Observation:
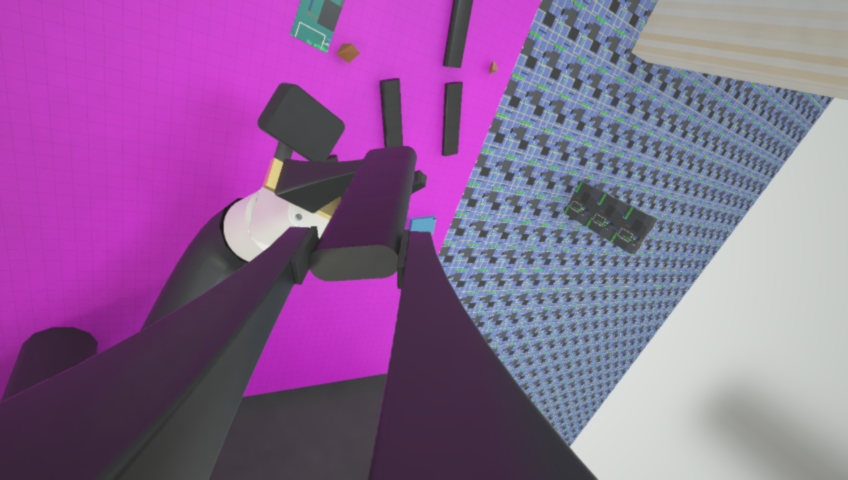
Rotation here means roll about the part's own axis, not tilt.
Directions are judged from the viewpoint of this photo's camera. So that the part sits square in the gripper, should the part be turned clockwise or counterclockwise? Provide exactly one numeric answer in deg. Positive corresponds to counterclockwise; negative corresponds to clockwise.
-7
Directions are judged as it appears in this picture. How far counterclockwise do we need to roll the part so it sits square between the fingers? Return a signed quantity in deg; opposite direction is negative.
-7
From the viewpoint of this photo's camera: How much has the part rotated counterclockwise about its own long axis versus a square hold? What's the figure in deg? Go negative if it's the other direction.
7
